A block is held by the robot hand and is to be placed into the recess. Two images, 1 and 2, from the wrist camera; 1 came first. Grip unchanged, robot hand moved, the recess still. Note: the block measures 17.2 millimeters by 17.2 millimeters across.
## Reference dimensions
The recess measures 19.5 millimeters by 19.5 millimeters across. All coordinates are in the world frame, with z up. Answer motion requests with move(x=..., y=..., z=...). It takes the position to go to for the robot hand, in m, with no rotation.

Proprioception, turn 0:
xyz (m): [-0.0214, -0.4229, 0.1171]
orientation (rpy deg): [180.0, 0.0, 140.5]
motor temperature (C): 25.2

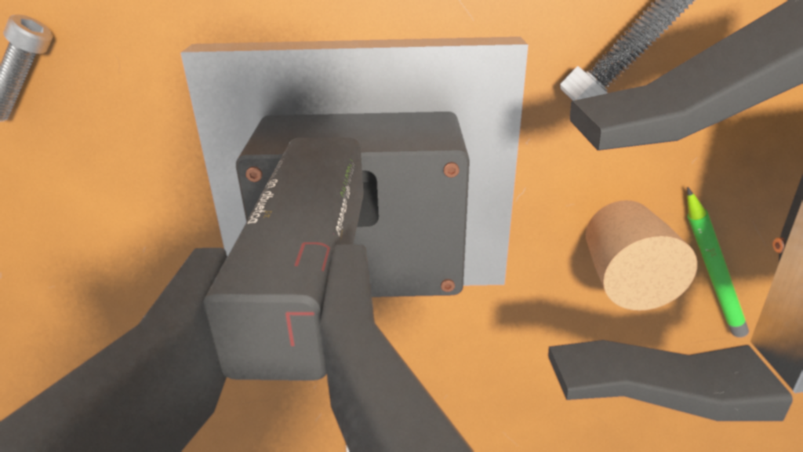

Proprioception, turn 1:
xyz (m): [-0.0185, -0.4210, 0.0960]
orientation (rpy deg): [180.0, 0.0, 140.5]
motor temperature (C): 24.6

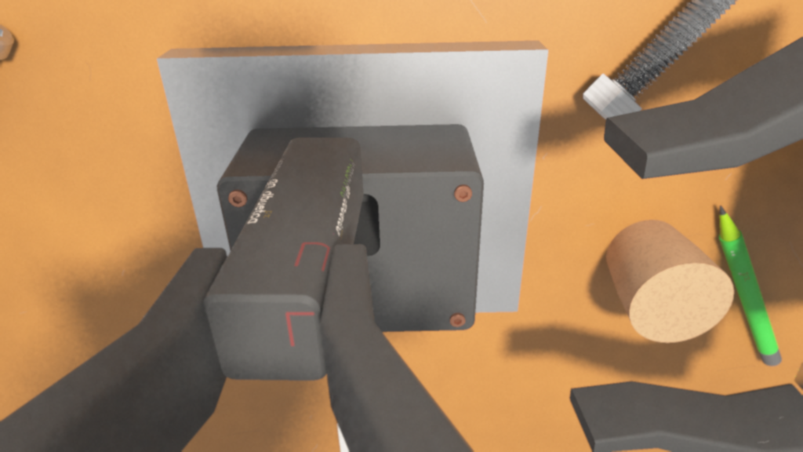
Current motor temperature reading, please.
24.6 C
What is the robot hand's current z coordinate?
0.0960
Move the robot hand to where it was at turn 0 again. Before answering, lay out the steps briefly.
Now at [-0.0185, -0.4210, 0.0960]
Move by [-0.0029, -0.0019, 0.0211]
x: -0.0185 - 0.0029 = -0.0214
y: -0.4210 - 0.0019 = -0.4229
z: 0.0960 + 0.0211 = 0.1171
=> move(x=-0.0214, y=-0.4229, z=0.1171)
